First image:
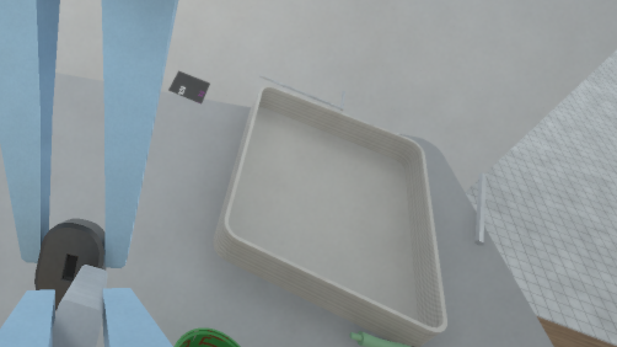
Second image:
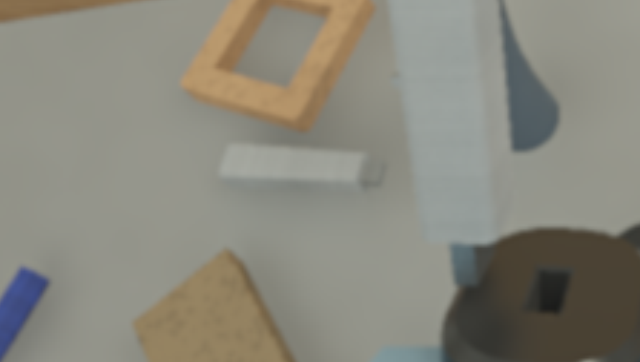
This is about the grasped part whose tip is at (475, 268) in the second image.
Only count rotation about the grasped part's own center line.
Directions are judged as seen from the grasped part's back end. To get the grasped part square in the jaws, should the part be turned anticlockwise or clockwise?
anticlockwise
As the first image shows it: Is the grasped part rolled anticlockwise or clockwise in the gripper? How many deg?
15° clockwise
